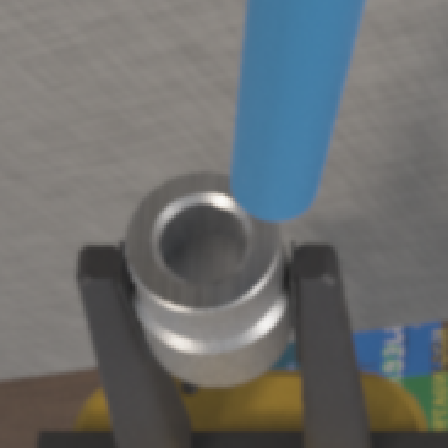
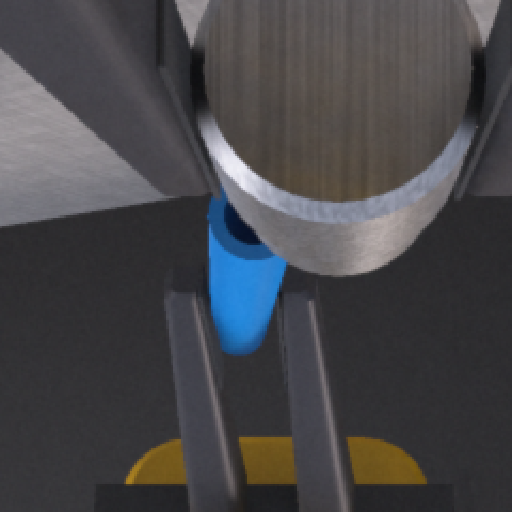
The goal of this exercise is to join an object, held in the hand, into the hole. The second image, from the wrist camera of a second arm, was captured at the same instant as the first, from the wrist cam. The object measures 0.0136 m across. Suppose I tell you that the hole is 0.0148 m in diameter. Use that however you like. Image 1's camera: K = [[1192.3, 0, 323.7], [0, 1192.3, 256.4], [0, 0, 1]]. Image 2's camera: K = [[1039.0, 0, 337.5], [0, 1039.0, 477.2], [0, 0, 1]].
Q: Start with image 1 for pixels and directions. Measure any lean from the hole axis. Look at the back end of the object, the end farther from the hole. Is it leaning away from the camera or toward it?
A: Toward it
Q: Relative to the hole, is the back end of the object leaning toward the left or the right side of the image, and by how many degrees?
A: Toward the right side, 6.4 degrees
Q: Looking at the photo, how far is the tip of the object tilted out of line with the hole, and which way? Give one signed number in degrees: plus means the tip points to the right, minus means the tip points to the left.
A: -6.4°
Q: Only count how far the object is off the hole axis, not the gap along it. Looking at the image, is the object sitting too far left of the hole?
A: No
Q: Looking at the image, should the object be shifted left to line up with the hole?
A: Yes
